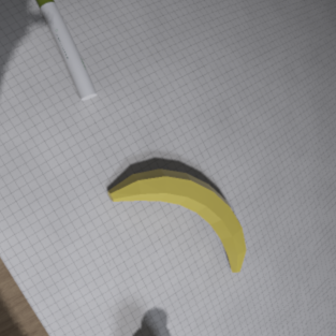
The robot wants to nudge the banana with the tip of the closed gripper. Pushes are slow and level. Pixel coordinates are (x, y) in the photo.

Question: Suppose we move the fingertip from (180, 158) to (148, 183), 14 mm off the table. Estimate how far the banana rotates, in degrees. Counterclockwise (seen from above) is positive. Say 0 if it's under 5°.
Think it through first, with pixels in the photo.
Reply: In the photo, it goes mostly left.
The center of mass is at (197, 207).
The push's line passes above the center of mass.
Pushing left, above the center of mass, turns it counterclockwise.
Answer: 13
